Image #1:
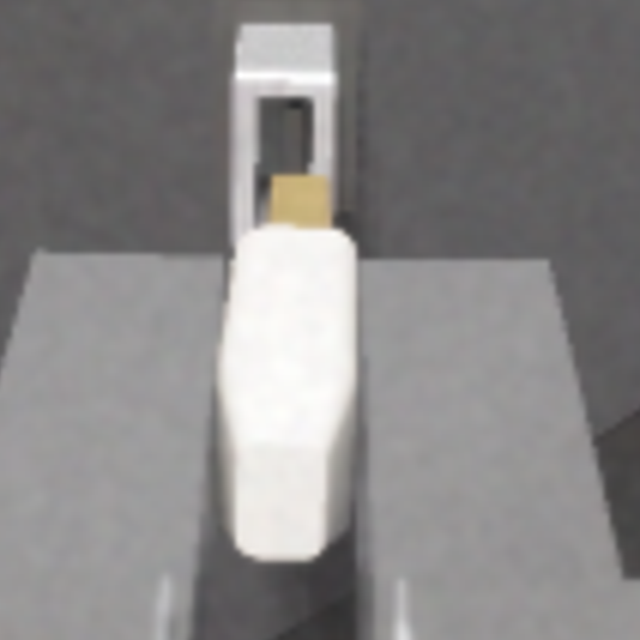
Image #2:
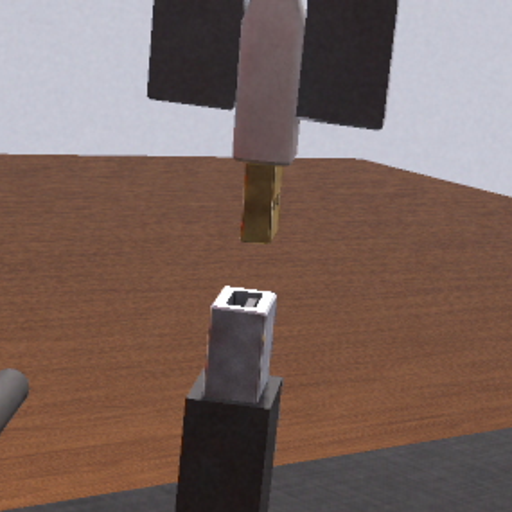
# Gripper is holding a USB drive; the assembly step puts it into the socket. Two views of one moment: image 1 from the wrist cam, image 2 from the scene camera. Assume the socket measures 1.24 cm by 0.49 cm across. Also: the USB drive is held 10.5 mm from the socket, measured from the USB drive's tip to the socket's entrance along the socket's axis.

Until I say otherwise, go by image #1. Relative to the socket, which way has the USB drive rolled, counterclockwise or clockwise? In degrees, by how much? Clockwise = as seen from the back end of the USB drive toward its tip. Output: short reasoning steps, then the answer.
Across its tip, its midline runs from x=271, y=242 to x=327, y=244
Matched to the socket, that would run from x=271, y=242 to x=327, y=244
So it's rolled about 0°
Final answer: 0 degrees
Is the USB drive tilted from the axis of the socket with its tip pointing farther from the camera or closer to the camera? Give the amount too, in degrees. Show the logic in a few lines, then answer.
If it were straight, the USB drive would be seen about 24° from end-on
It's seen about 25° from end-on
Its back end leans 25 - 24 = 1° farther from the camera, so its tip points closer to the camera
Final answer: 1 degree closer
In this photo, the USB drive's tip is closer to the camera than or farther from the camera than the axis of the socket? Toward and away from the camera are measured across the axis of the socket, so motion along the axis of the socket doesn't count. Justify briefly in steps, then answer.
Image #1: tip at x=299, y=243, socket at x=283, y=165
Image #2: tip at x=258, y=236, socket at x=244, y=298
Let g be the gap along the axis, d the offset away from image #1's camera, and s the offset to the right in image #1
s ≈ 1.5 mm
In image #1 it looks 6.2 mm out along the axis: 0.37 g + 0.93 d - 0.01 s = 6.2
In image #2 it looks 9.7 mm out along the axis: 0.98 g - 0.2 d - 0.02 s = 9.7
Solving: g = 10.4 mm, d = 2.5 mm
Final answer: farther
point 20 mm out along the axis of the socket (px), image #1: x=280, y=264
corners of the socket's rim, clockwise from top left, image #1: x=255, y=96, x=313, y=97, x=310, y=232, x=254, y=231
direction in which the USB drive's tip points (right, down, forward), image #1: [0.10, -0.31, 0.95]
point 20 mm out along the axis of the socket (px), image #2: x=257, y=171
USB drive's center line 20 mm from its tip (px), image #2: x=268, y=105
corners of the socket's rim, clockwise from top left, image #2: x=234, y=289, x=264, y=293, x=255, y=308, x=224, y=304
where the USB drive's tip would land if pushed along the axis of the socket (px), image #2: x=252, y=303
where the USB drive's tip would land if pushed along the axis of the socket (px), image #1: x=300, y=193
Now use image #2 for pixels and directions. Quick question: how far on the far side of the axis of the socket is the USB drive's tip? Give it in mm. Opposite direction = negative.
-2.6
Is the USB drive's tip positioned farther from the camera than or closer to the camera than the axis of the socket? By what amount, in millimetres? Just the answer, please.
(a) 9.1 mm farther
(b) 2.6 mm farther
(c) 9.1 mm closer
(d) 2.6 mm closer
d
